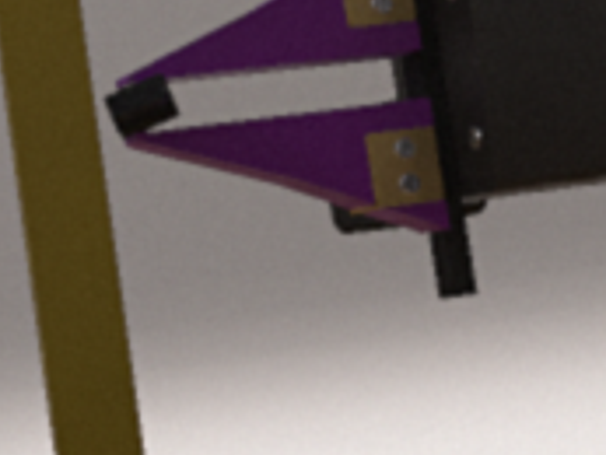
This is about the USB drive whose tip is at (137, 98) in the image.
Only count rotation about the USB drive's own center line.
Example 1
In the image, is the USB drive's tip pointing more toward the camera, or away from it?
Toward
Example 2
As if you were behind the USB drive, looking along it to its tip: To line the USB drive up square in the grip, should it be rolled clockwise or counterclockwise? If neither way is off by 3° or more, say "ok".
Counterclockwise
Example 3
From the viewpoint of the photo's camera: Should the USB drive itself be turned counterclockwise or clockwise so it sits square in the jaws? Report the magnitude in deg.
15° clockwise
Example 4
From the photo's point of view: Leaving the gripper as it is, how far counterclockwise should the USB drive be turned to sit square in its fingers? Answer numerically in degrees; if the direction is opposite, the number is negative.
-15
